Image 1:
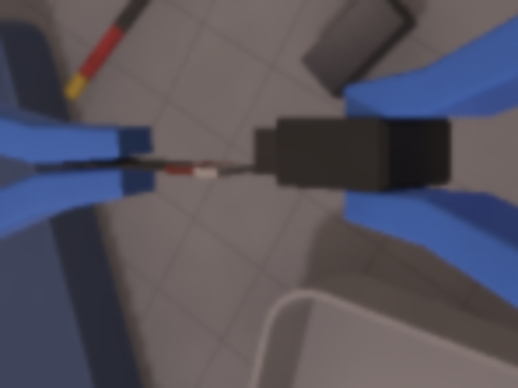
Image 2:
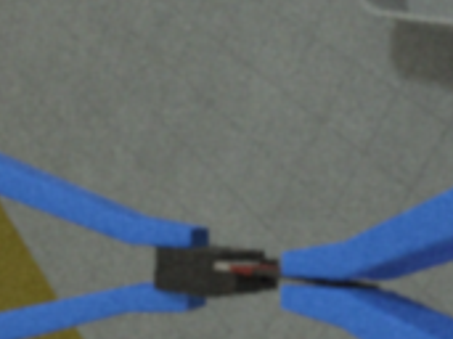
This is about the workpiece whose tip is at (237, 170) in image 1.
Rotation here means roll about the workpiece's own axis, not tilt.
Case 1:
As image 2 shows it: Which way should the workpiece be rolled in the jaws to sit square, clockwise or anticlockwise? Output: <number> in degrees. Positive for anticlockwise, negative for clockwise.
0

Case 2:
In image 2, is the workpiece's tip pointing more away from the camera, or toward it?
away
